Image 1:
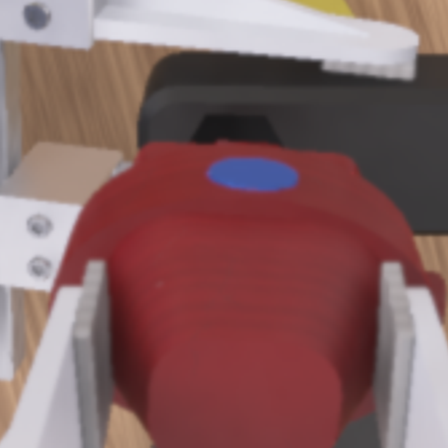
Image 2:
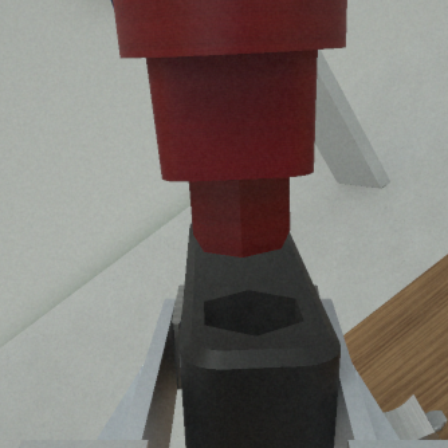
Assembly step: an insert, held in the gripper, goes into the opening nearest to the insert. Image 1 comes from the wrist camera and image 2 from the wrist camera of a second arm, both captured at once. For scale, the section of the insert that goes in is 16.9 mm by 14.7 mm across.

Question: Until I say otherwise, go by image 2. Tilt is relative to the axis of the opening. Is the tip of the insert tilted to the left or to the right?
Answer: The tip is tilted to the right.
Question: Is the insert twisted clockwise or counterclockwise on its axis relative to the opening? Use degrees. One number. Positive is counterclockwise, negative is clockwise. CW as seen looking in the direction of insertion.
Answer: -4
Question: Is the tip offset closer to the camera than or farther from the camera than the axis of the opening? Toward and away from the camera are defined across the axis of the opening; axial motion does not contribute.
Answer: farther
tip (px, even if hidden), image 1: (243,183)
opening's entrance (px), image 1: (235,163)
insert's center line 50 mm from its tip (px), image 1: (243,343)
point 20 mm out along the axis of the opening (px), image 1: (234,215)
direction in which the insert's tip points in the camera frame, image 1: [0.00, -0.45, 0.89]
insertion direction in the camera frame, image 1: [0.00, -0.48, 0.88]
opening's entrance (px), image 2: (251,311)
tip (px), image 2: (242,243)
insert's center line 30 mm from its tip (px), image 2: (232,34)
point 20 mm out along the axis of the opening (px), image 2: (251,191)
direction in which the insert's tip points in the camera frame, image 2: [0.04, 0.90, 0.43]
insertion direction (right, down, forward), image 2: [0.01, 0.90, 0.43]
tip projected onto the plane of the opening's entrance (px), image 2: (243,308)
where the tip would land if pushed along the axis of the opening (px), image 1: (243,155)
